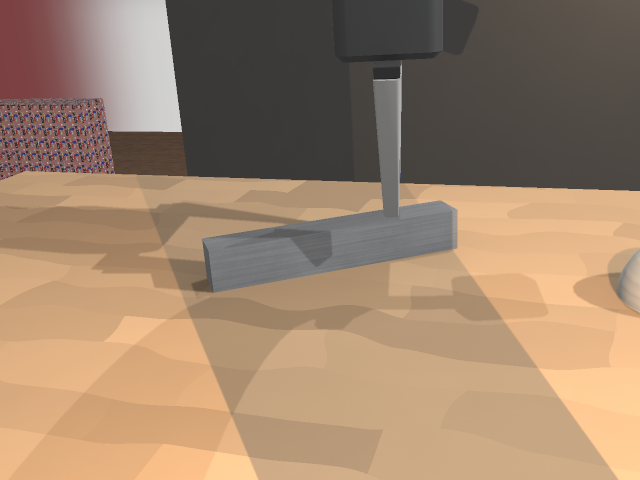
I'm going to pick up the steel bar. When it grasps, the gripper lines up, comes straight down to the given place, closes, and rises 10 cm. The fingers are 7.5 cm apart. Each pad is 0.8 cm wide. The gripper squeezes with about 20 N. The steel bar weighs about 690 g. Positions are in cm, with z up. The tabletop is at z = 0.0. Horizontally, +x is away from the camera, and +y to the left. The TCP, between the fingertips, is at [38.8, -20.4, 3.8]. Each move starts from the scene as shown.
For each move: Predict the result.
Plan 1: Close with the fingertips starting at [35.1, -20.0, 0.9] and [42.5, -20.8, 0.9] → It swings in the fingers, since they grip too far from its center of mass.
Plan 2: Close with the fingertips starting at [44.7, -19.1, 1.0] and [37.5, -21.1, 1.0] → It swings in the fingers, since they grip too far from its center of mass.
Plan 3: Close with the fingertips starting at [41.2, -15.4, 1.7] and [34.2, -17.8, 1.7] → It's held firmly, and lifts cleanly.
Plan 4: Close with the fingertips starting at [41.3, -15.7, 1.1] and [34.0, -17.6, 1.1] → It's held firmly, and lifts cleanly.
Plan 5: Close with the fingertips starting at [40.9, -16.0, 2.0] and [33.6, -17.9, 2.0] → It's held firmly, and lifts cleanly.
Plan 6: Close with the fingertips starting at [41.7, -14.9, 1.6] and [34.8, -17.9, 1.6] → It's held firmly, and lifts cleanly.
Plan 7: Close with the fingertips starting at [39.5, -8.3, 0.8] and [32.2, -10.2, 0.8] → It swings in the fingers, since they grip too far from its center of mass.
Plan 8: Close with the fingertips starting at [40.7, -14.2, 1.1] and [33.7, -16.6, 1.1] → It's held firmly, and lifts cleanly.
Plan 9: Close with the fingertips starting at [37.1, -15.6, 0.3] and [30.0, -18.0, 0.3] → A finger hits the steel bar on the way in.
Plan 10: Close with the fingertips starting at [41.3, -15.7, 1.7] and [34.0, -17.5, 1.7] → It's held firmly, and lifts cleanly.
